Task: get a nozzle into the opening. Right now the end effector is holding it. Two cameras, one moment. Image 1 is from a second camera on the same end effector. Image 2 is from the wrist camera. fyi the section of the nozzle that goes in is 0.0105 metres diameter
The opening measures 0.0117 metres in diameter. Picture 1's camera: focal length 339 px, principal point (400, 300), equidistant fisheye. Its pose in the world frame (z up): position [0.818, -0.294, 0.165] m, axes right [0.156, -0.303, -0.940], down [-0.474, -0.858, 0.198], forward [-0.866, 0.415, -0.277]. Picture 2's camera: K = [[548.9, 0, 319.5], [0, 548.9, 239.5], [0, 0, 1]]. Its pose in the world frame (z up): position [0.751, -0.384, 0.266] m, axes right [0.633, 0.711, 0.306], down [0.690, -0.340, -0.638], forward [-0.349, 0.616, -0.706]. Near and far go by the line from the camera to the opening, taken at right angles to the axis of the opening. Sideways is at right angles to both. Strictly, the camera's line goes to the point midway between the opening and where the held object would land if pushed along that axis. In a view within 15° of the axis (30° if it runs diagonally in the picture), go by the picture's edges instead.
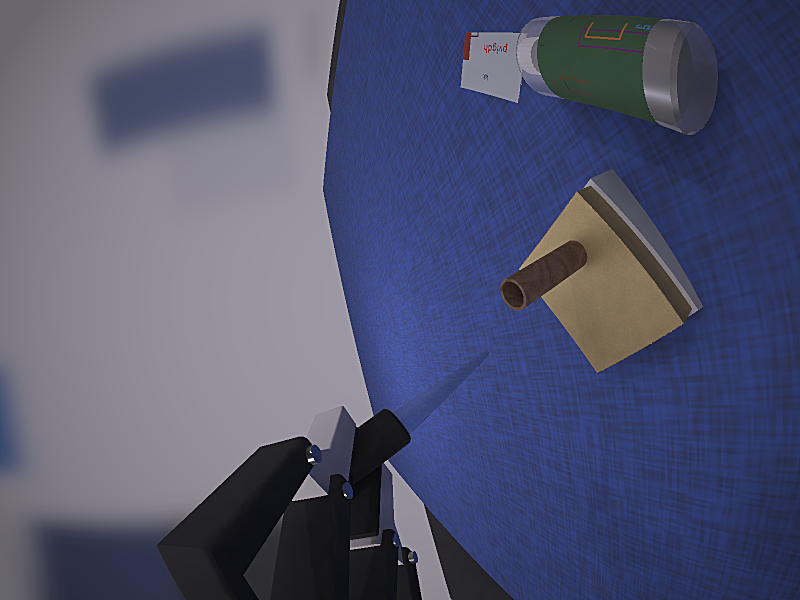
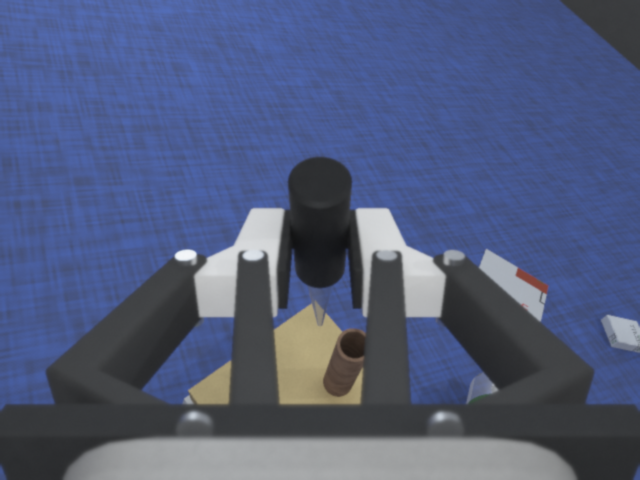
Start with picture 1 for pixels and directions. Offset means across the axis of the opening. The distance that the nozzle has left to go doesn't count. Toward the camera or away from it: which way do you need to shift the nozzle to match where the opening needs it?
Toward
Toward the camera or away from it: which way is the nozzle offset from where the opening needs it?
Away
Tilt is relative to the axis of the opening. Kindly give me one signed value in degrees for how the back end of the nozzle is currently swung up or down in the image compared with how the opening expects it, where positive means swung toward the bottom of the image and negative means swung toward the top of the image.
+5.8°
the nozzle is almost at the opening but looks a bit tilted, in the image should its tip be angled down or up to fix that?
its tip should be angled down.
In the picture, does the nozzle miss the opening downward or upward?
It misses downward in the picture.
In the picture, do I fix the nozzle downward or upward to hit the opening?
Fix it upward in the picture.
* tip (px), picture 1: (487, 352)
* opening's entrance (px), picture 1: (512, 294)
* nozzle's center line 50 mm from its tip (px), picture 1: (387, 432)
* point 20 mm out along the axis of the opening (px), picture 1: (477, 316)
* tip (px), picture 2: (320, 323)
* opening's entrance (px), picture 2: (354, 344)
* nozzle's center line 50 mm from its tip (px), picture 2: (320, 258)
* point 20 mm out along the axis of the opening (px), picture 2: (362, 325)
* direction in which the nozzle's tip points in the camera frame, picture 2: [0.00, 0.52, 0.86]
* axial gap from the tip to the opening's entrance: 19.9 mm
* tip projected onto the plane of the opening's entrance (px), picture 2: (314, 343)
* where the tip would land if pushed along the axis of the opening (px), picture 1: (520, 329)
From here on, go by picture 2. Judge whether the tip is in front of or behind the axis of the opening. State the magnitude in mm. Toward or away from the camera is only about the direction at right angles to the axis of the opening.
in front, 5.5 mm
